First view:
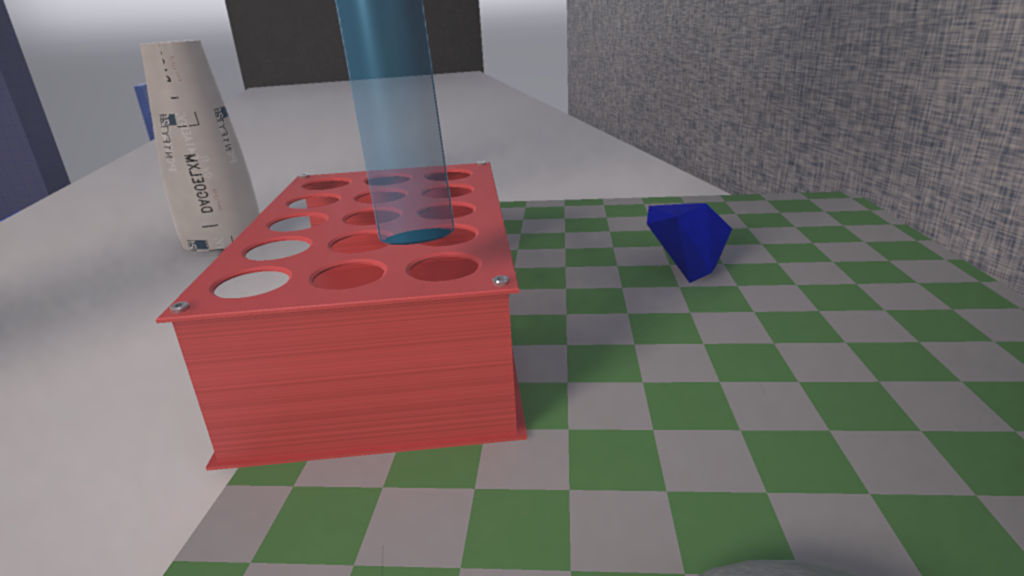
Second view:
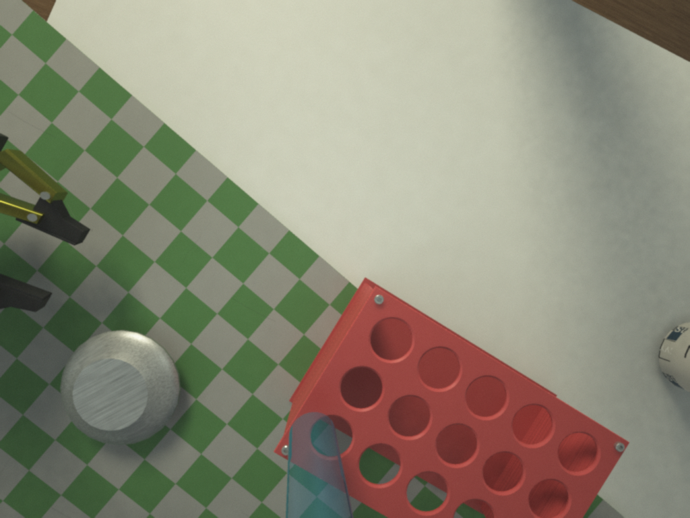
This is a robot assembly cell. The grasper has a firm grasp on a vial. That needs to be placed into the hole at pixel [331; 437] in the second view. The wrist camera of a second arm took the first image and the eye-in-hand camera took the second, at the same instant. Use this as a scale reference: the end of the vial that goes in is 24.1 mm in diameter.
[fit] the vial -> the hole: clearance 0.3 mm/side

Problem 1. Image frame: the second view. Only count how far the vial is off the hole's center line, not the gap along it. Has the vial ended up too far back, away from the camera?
No
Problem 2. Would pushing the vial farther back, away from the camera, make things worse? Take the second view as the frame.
No
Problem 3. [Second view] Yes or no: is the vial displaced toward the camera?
Yes
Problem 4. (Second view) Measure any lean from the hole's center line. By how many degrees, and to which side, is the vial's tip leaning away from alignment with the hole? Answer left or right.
7 degrees, left
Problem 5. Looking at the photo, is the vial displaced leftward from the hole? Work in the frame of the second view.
Yes
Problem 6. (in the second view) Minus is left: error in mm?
-10.8 mm
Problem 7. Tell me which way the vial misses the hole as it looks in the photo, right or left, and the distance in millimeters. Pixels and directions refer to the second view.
Left, 10.8 millimeters
